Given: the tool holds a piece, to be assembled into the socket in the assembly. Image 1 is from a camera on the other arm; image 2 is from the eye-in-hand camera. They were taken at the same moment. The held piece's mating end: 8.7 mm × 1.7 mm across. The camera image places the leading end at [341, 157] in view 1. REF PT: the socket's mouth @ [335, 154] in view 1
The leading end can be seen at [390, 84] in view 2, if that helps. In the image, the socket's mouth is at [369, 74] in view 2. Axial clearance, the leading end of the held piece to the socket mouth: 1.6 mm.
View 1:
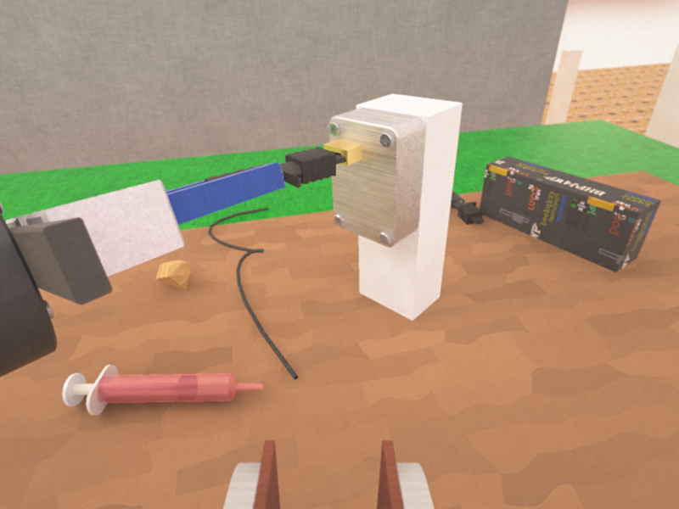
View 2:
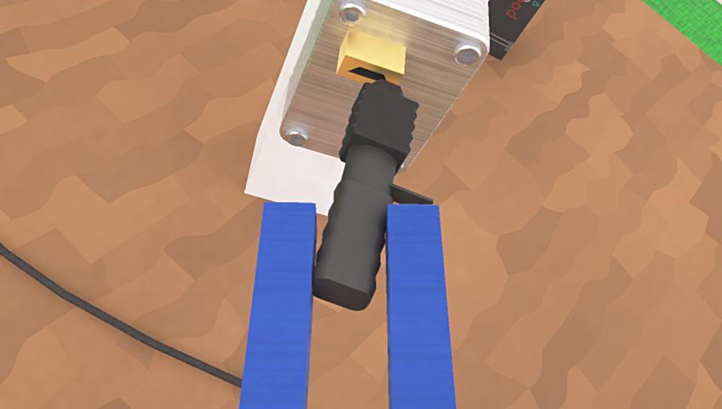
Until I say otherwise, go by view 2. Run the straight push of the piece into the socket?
No. Tilt the piece's rear end 6° right and 5° to the far side, pivoting on its leading end. Shift the piece 5.2 mm left and 1.3 mm to the near side. Then push it straight in.
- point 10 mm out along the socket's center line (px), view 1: [320, 161]
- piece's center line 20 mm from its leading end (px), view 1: [305, 166]
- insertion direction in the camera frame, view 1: [0.70, -0.42, 0.58]
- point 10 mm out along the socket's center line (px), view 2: [366, 103]
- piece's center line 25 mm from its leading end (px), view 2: [373, 154]
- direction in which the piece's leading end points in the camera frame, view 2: [0.18, -0.74, 0.65]
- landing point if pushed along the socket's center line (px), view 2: [390, 80]
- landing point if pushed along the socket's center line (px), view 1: [343, 156]
